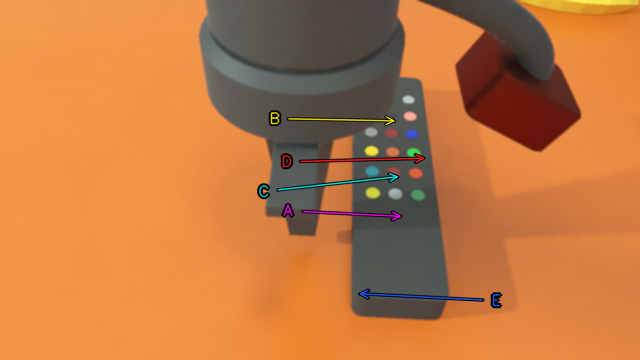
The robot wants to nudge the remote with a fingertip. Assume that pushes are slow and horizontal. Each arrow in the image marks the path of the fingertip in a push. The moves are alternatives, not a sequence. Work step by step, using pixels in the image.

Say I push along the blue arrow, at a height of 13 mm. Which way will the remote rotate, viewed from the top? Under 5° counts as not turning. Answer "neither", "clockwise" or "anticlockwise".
Center of mass: (391, 178)
Path: (482, 300) to (360, 293)
Looking along the push, its line passes 79 mm left of the center of mass.
Pushing on the left turns it clockwise.
Answer: clockwise

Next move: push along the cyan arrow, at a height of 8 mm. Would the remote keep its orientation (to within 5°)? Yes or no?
Center of mass: (391, 178)
Path: (277, 189) to (397, 176)
Looking along the push, its line passes 1 mm left of the center of mass.
That leaves almost no lever to turn it.
Answer: Yes
